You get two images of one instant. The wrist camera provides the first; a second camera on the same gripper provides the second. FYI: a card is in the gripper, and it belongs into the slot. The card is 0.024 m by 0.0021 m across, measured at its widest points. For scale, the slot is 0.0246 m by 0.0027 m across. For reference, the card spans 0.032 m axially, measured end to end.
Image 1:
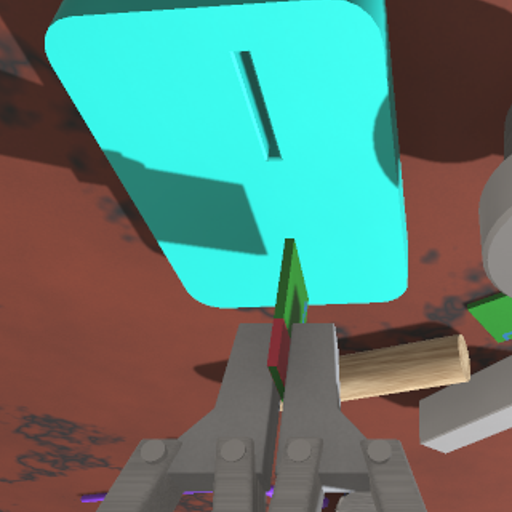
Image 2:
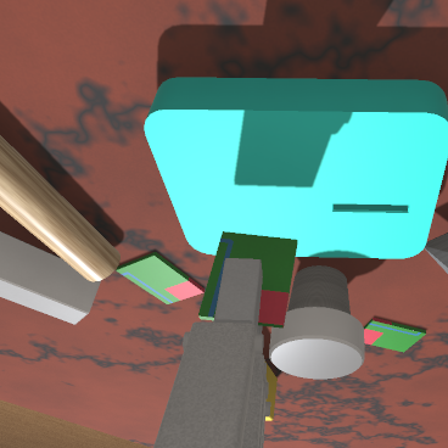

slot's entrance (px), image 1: (258, 110)
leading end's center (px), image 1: (297, 270)
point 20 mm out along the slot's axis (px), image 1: (244, 180)
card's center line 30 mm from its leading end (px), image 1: (283, 383)
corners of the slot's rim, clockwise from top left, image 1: (233, 53), (247, 52), (279, 158), (267, 159)
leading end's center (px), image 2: (260, 237)
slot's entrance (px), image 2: (370, 208)
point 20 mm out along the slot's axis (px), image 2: (372, 255)
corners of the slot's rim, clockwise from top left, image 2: (333, 204), (408, 206), (407, 212), (333, 210)
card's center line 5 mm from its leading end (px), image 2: (257, 249)
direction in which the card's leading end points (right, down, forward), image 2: [0.08, -0.81, 0.58]
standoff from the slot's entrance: 12.1 mm
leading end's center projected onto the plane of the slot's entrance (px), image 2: (264, 209)
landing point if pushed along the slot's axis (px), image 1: (302, 232)

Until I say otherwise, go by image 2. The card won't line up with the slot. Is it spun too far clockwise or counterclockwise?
It's spun 4° too far clockwise.

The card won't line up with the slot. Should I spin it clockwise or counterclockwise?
Spin it 4° counterclockwise.

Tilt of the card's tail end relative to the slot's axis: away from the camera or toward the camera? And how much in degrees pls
toward, 1°

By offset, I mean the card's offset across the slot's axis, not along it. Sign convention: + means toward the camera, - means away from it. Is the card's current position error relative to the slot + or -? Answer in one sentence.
The error is -.

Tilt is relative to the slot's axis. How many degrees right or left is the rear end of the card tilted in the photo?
3° left.

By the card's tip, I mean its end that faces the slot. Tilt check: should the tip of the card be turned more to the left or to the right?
left
